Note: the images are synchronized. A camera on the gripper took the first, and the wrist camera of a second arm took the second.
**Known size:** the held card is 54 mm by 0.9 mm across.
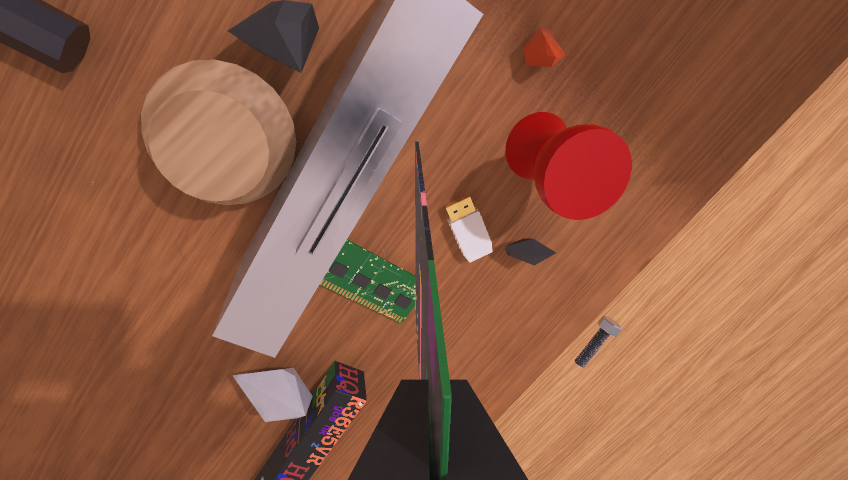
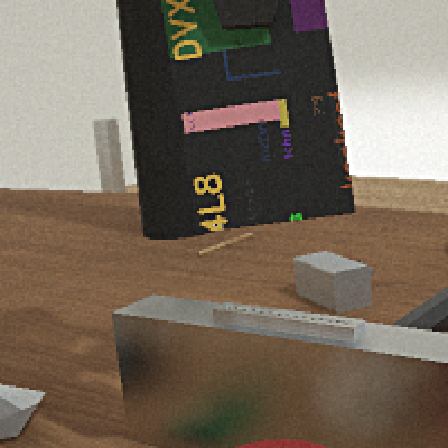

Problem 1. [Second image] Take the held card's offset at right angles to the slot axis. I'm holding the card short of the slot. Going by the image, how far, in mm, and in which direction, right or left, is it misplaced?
0.8 mm, left

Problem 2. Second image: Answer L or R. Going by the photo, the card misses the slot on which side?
L

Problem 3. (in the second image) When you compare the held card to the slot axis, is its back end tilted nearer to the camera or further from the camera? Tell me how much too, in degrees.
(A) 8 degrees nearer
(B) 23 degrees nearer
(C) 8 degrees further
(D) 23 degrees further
C

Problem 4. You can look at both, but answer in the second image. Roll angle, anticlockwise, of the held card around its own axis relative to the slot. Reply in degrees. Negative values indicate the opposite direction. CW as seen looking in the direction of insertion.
33

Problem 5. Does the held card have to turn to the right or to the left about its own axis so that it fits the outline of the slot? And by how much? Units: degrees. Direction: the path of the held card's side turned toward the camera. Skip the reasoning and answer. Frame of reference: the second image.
33 degrees left

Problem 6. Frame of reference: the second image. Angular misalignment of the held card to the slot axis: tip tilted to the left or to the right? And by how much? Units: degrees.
3 degrees right

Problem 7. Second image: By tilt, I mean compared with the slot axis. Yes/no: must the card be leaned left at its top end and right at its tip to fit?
no

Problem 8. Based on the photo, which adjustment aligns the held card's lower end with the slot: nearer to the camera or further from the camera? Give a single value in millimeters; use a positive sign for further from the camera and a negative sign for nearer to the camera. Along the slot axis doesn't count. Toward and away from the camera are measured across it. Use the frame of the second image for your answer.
19.0
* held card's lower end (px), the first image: [416, 232]
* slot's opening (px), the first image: [346, 192]
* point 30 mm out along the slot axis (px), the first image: [349, 225]
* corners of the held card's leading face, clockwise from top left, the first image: [415, 146], [418, 146], [418, 304], [415, 304]
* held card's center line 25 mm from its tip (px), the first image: [420, 280]
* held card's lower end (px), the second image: [275, 222]
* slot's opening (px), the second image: [285, 314]
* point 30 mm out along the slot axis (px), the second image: [279, 234]
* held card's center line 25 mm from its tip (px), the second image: [265, 149]
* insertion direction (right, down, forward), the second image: [0.11, 0.93, 0.34]
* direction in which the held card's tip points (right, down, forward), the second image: [0.15, 0.97, 0.20]
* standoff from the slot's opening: 38.3 mm
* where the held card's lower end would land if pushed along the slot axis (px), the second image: [284, 330]
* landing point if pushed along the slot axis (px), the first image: [399, 190]

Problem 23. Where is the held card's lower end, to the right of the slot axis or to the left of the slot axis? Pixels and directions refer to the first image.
right

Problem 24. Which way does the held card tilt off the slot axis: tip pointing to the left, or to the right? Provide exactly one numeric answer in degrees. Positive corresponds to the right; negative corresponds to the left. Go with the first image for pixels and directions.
8

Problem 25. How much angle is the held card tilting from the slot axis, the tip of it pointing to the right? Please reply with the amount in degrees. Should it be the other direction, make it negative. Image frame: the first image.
8

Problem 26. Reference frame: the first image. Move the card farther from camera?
No

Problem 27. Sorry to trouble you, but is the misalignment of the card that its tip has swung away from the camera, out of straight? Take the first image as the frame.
No

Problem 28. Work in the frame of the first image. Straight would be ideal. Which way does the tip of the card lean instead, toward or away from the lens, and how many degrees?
Toward the lens, 2°
